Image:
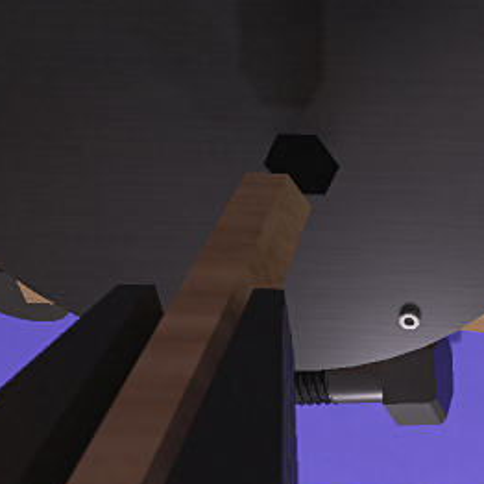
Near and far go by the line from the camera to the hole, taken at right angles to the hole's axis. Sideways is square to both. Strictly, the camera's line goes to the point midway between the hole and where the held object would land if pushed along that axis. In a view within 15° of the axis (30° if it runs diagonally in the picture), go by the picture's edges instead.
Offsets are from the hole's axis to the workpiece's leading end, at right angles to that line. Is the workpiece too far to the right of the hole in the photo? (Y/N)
N
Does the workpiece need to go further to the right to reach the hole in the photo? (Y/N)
Y
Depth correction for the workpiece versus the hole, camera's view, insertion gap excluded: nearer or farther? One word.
nearer
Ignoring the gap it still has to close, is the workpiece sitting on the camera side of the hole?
No
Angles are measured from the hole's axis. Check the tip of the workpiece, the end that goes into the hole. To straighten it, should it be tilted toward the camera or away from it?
Toward the camera
